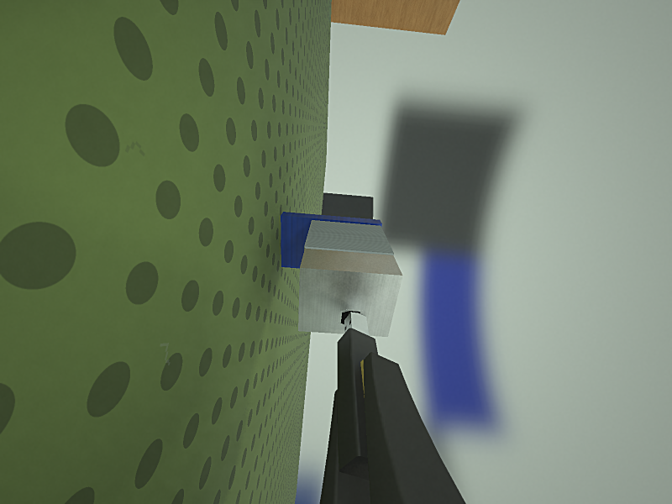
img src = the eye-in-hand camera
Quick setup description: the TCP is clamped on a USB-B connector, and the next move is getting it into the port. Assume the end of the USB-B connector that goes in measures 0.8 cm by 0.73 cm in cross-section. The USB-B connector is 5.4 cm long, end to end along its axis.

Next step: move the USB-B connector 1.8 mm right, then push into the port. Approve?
Not yet. That move goes the wrong way. Roll the USB-B connector 26° counterclockwise, as seen from its rear end. Move the USB-B connector 1.8 mm left. Then push it straight in.
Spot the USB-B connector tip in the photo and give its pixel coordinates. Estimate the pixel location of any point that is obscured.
[354, 319]
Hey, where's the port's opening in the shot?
[350, 318]
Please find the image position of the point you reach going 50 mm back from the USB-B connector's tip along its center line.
[366, 452]
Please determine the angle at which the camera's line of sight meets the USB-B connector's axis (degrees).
43°
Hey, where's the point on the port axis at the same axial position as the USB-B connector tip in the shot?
[350, 318]
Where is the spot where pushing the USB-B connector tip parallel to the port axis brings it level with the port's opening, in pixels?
[354, 318]
